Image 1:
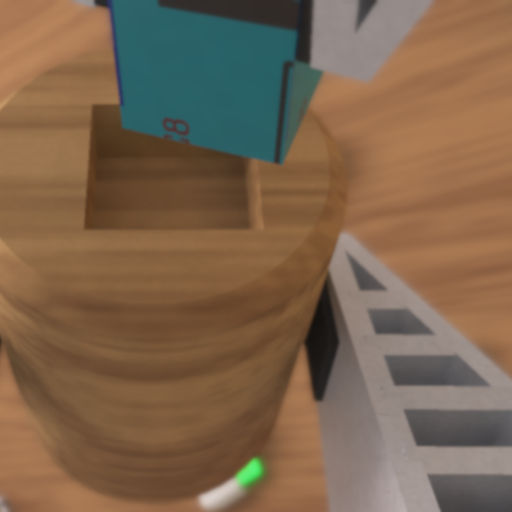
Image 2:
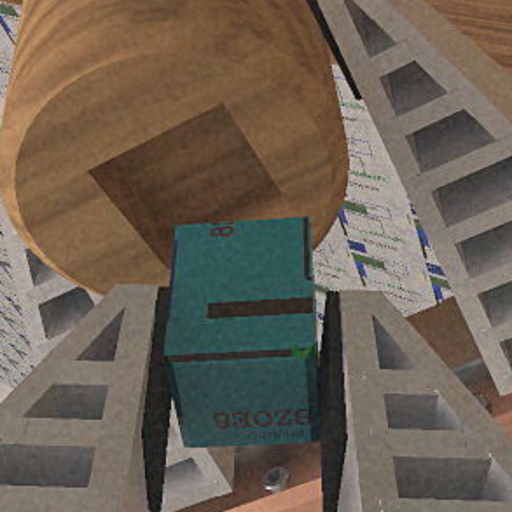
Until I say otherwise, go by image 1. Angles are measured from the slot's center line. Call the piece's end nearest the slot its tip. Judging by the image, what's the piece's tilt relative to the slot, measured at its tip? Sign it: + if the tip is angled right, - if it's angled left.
4°

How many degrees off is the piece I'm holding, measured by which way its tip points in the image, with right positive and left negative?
4°

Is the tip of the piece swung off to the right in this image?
Yes.

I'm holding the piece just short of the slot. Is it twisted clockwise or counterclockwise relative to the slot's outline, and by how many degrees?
Clockwise, 22 degrees.

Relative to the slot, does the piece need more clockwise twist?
No.

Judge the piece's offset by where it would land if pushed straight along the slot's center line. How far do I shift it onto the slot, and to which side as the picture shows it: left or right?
4.9 mm to the left

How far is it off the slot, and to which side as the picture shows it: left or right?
4.9 mm to the right

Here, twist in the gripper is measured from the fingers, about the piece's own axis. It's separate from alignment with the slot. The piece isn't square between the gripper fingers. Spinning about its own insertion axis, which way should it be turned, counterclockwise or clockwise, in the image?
clockwise

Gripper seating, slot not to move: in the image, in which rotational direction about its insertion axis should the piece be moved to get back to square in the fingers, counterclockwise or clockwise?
Clockwise

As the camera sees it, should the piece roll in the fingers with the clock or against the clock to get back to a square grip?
with the clock

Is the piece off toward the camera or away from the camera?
toward the camera

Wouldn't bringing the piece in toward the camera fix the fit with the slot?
No

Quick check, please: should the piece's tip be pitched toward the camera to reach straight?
No

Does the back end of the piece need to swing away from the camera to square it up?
No
